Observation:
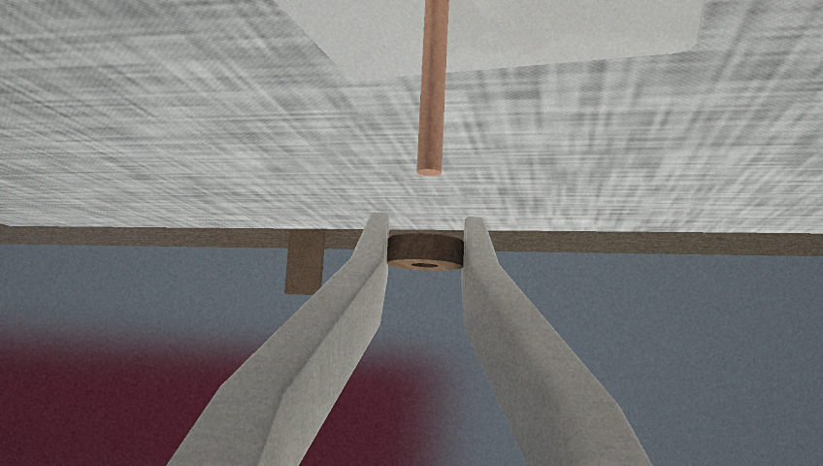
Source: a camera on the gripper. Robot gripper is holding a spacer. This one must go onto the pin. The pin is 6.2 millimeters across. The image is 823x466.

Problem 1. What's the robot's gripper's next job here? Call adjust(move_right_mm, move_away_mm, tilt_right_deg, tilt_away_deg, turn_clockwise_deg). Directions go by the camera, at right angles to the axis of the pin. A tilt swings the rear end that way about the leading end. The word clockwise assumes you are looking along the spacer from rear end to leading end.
adjust(0.0, 0.0, 0, 0, 0)
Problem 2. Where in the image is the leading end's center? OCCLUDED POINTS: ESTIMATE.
[426, 240]
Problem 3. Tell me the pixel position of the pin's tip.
[429, 172]
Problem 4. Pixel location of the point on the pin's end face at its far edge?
[428, 176]
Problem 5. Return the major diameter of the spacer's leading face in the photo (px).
76 px
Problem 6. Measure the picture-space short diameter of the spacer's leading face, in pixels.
14 px
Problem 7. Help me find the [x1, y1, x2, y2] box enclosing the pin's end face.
[416, 169, 441, 176]
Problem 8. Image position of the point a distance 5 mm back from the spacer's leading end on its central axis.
[425, 260]
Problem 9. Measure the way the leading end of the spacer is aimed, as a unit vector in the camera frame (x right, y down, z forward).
[0.05, -0.98, 0.18]
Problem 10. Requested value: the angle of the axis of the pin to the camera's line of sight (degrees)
74 deg
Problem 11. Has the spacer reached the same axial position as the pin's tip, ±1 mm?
no
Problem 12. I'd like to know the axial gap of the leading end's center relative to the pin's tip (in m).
0.0170 m
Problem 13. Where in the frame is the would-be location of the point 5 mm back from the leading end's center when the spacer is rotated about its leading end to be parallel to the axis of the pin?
[425, 260]
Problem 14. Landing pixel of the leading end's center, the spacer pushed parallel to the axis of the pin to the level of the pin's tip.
[429, 172]
